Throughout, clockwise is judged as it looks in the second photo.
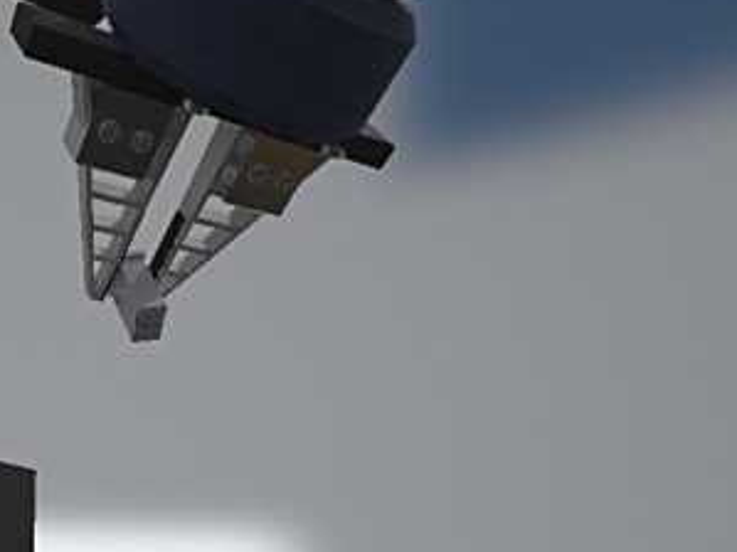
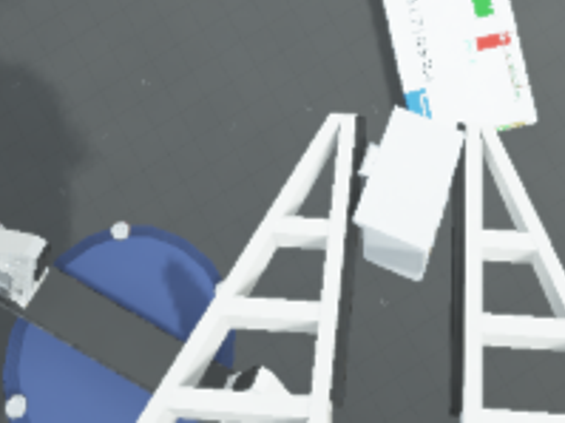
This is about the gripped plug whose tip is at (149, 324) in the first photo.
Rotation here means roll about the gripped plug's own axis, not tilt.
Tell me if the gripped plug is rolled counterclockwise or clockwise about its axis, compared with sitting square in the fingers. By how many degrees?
clockwise, 17°
